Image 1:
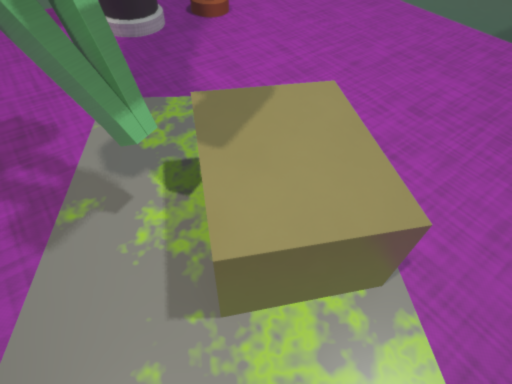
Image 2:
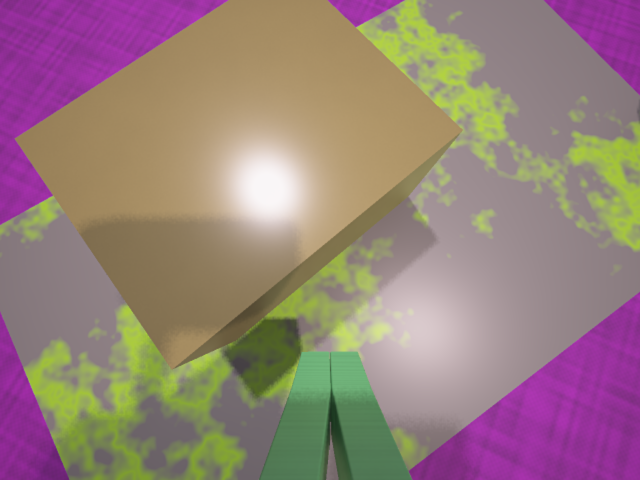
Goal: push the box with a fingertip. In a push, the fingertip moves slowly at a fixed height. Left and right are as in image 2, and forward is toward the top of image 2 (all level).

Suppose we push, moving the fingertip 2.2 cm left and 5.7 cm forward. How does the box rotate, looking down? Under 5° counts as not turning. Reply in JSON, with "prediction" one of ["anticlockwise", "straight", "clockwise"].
{"prediction": "straight"}

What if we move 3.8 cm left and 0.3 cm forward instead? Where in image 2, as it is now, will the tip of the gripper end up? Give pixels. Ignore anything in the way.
(221, 365)

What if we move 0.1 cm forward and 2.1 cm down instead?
(328, 359)

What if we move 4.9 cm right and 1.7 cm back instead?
(475, 431)
